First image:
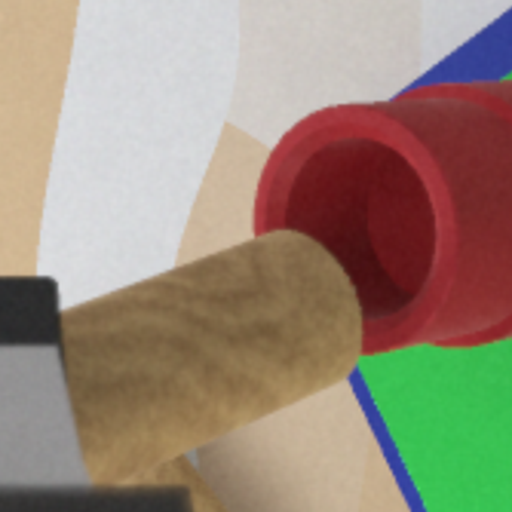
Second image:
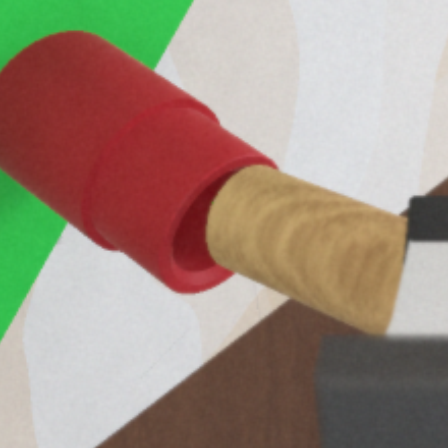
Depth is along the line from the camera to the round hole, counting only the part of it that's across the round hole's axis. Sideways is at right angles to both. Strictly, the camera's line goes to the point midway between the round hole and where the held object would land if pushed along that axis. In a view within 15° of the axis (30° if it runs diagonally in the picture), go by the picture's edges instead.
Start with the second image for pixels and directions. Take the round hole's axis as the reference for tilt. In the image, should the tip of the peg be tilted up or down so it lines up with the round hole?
up
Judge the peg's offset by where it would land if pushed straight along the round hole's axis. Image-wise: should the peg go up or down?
Down
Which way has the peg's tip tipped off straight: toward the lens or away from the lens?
Away from the lens, by 9°.
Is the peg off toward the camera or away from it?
toward
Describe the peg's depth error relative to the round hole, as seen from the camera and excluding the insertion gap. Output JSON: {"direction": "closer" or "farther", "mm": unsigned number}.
{"direction": "closer", "mm": 8.4}
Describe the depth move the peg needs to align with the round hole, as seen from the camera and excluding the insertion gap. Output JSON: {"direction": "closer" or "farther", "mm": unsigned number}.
{"direction": "farther", "mm": 8.4}
